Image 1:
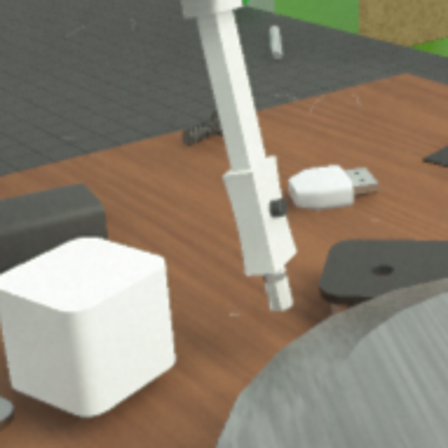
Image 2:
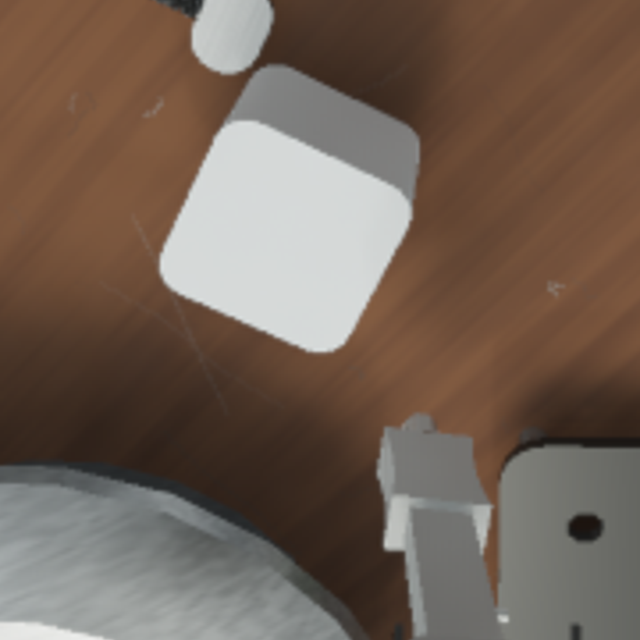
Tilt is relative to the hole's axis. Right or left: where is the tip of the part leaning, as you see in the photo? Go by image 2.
left
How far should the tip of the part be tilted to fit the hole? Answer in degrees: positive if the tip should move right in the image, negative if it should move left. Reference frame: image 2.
+7.3°
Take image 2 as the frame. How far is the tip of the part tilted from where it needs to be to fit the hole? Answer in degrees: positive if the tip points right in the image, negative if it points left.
-7.3°
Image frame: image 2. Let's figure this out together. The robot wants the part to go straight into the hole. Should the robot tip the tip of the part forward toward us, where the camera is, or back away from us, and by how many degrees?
Forward toward us, 10.6 degrees.
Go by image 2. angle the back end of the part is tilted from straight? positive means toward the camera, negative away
+10.6°
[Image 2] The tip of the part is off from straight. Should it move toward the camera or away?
toward
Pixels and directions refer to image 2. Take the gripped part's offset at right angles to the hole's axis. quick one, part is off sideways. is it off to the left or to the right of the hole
to the left
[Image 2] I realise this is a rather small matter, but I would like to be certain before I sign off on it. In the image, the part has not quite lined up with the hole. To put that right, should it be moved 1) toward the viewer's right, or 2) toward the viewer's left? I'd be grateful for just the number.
1
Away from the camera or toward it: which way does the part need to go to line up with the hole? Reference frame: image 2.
away
